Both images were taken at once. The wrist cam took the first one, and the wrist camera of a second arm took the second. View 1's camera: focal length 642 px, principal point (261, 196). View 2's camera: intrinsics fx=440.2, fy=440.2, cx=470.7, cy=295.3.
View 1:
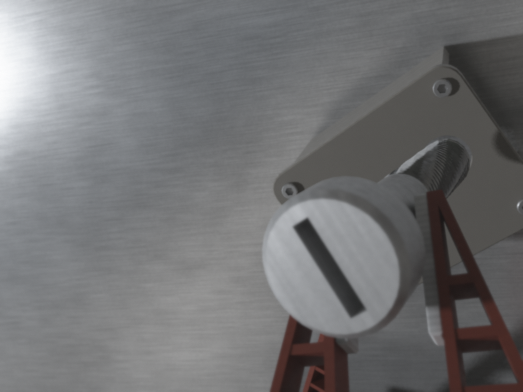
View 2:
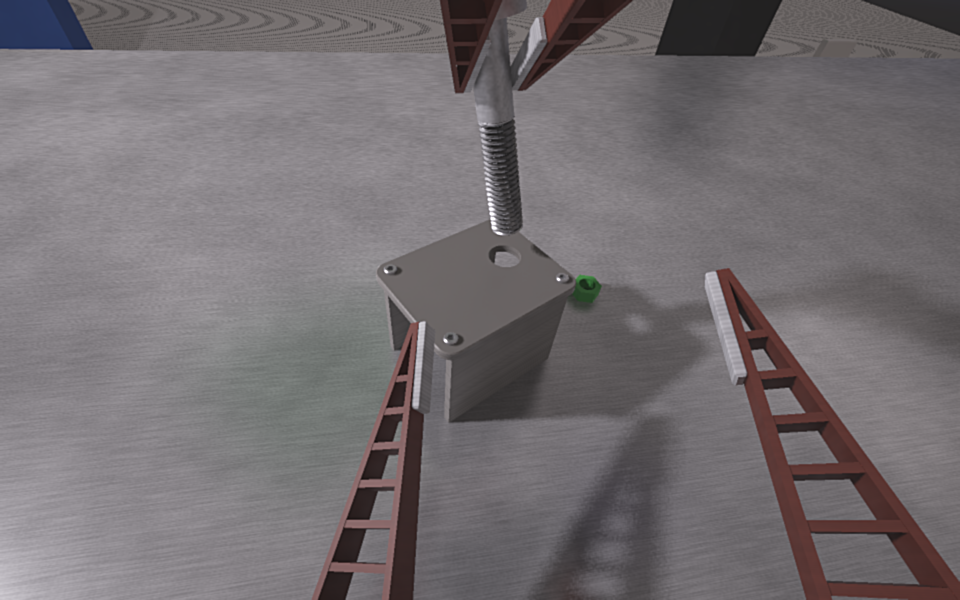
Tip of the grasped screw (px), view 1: (446, 162)
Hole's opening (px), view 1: (446, 158)
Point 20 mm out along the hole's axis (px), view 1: (446, 183)
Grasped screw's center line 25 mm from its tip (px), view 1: (421, 184)
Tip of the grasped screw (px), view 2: (507, 227)
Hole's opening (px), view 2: (504, 255)
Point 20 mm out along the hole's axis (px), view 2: (511, 213)
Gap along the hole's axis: 11.7 mm
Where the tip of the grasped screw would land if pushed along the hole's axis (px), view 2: (503, 251)
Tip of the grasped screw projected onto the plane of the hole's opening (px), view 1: (446, 148)
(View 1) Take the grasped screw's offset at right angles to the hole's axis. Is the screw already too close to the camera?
Yes
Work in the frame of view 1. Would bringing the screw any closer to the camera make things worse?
Yes
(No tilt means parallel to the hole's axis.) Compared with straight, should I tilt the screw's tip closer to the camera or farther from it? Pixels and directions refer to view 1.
Closer to the camera.
